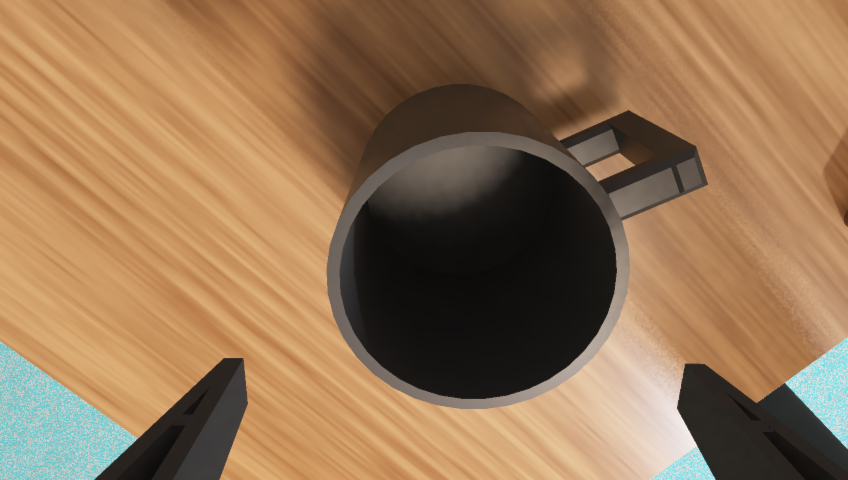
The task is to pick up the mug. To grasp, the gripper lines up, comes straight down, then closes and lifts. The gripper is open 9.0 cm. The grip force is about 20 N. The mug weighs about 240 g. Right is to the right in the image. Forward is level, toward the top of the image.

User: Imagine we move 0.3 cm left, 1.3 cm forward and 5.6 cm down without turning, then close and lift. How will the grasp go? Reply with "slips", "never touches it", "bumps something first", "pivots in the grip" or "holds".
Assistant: bumps something first

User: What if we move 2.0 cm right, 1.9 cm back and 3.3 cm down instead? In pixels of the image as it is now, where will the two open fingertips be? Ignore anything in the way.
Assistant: [362, 374] and [700, 378]
